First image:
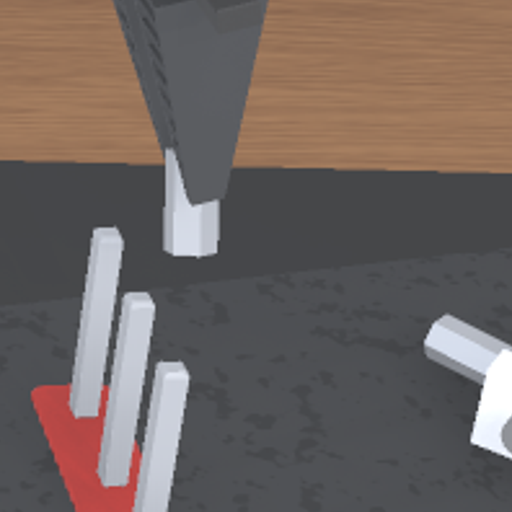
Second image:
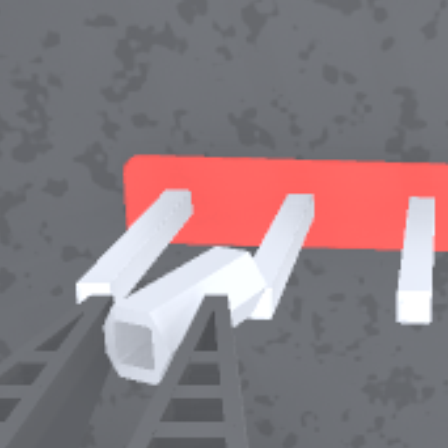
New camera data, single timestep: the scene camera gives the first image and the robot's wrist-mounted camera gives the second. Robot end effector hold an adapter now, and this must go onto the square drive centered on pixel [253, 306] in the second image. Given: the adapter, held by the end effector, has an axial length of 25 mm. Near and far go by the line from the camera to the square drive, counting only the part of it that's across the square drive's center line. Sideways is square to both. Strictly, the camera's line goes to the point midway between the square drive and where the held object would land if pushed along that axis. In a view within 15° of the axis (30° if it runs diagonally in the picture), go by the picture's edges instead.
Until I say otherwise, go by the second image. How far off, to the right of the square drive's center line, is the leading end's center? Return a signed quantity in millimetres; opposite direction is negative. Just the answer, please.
-4.9

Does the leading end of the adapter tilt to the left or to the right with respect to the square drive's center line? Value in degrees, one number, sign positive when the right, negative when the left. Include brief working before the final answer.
Leading end at (235, 279)
20 mm back along its center line: (155, 331)
If it were straight, that would be at (203, 336)
The difference has a component of 45.9 px to the left
At about 6.92 px/mm, that's 45.9 / 6.92 = 6.6 mm
Its back end leans asin(6.6 / 20) = 19° that way, so its leading end points to the right
So: 19

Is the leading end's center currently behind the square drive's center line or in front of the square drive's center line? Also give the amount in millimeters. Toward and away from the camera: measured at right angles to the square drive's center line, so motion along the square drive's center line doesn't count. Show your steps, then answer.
The second image: leading end at (235, 279), square drive at (253, 306)
The first image: leading end at (190, 252), square drive at (140, 296)
Let g be the gap along the axis, d the offset away from the second image's camera, and s the offset to the right in the second image
s ≈ -4.9 mm
In the second image it looks -2.8 mm out along the axis: 0.48 g + 0.88 d + 0.03 s = -2.8
In the first image it looks 12.4 mm out along the axis: 0.85 g + 0.06 d - 0.53 s = 12.4
Solving: g = 12.2 mm, d = -9.7 mm
So: 9.7 mm in front
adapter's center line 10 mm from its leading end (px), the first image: (191, 210)
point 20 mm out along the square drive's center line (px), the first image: (151, 226)
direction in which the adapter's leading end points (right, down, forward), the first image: [0.00, 0.98, 0.18]
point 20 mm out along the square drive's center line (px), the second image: (226, 361)
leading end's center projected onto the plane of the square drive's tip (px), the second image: (251, 250)
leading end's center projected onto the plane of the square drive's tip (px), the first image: (183, 295)

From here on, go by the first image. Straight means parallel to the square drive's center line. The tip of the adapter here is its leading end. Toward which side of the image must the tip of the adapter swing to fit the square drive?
Left

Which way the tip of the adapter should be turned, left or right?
It should be turned to the left.

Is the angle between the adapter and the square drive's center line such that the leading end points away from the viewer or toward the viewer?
toward
